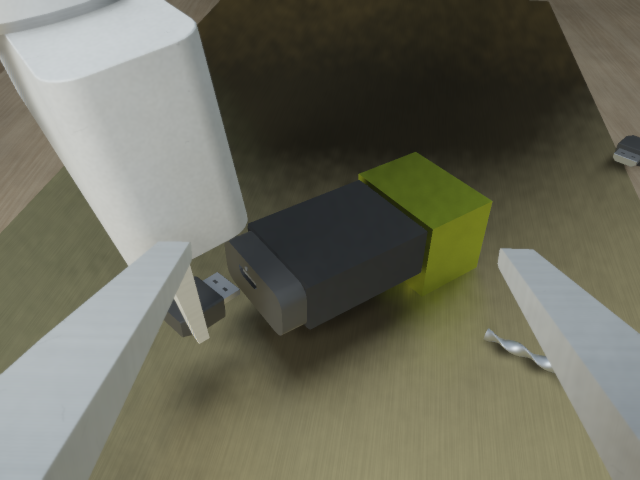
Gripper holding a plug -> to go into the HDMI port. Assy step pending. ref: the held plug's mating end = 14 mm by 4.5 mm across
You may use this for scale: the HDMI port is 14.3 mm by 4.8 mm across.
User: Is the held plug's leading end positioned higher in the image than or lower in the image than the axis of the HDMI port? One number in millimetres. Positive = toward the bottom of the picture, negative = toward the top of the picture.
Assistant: -0.6

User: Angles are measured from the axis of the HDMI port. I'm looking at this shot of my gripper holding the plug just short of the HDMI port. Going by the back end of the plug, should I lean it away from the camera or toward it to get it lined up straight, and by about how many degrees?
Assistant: Away from the camera, 9°

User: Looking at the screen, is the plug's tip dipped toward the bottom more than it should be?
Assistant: No

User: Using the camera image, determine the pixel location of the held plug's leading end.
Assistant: (229, 284)

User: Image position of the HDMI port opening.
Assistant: (247, 277)

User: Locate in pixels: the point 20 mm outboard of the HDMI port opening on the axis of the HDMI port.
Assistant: (202, 297)

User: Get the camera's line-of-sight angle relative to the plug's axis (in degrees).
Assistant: 65°

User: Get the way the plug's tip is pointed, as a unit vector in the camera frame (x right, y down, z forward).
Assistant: [0.69, -0.44, 0.57]

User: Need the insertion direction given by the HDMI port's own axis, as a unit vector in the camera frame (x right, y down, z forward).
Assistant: [0.82, -0.36, 0.44]

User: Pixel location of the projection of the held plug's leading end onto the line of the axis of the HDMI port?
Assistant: (229, 285)

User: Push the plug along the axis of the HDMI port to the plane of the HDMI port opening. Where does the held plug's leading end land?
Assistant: (247, 276)
